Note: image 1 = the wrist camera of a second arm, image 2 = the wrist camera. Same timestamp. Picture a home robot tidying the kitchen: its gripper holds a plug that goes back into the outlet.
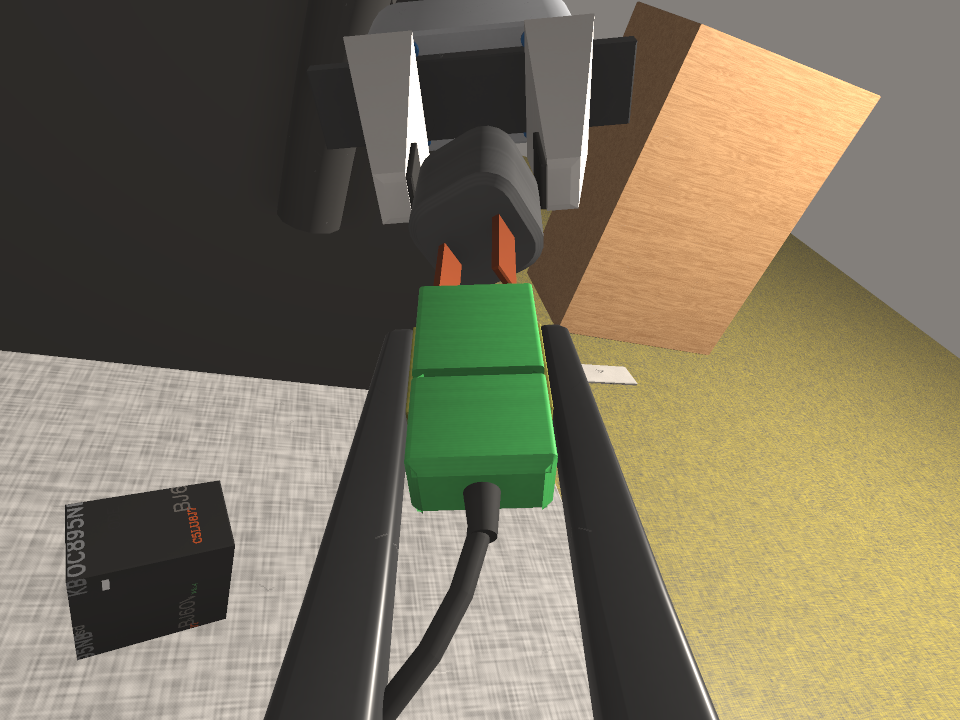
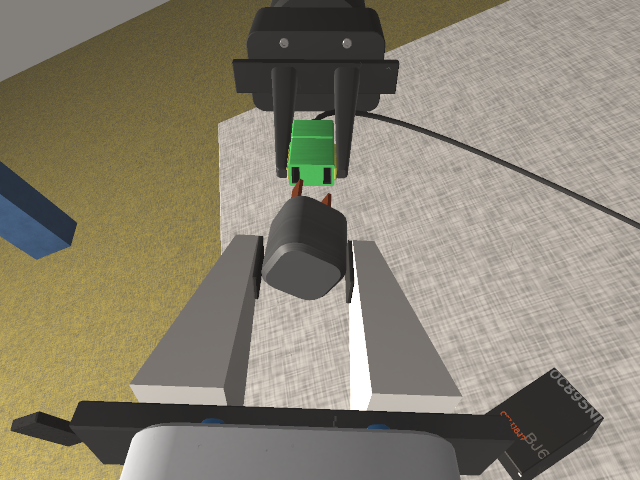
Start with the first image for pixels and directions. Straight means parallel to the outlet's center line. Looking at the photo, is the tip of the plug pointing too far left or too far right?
It's pointing too far left.
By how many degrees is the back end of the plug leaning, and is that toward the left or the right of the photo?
3°, toward the right.
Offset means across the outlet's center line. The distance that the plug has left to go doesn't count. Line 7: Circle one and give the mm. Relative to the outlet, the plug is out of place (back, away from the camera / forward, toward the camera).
Back, away from the camera, 2.3 mm
